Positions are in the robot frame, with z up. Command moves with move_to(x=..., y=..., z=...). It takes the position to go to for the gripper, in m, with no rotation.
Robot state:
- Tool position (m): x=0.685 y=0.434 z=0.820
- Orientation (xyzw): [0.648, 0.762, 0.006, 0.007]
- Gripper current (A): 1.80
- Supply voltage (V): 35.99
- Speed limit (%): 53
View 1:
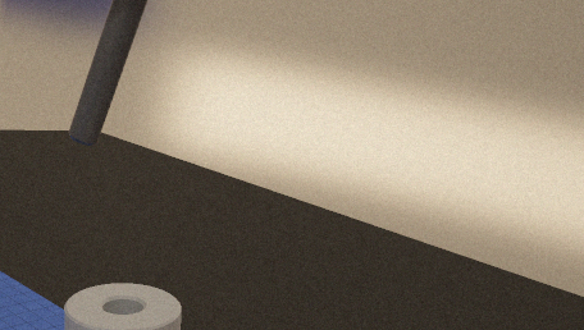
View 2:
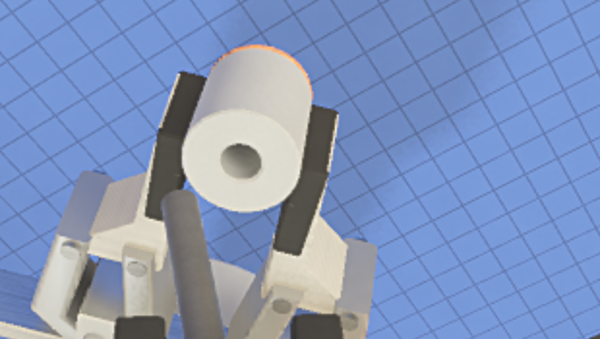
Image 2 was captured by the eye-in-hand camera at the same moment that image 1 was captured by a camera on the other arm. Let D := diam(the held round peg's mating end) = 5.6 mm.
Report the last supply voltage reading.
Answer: 35.99 V
